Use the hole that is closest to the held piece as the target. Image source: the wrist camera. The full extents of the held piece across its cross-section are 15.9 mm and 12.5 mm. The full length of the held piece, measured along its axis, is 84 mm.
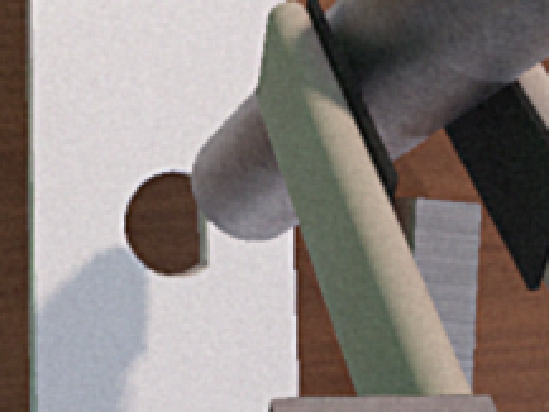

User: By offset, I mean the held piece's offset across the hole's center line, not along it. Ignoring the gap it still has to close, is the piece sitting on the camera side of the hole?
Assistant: Yes
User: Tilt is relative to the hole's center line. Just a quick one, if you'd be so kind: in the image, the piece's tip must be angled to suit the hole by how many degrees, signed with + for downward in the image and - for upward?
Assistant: -15°
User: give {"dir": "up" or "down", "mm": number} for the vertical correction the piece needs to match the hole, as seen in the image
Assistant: {"dir": "down", "mm": 7.1}
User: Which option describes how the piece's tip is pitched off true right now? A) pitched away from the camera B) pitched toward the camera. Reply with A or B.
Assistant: A
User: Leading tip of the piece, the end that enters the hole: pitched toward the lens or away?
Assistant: Away
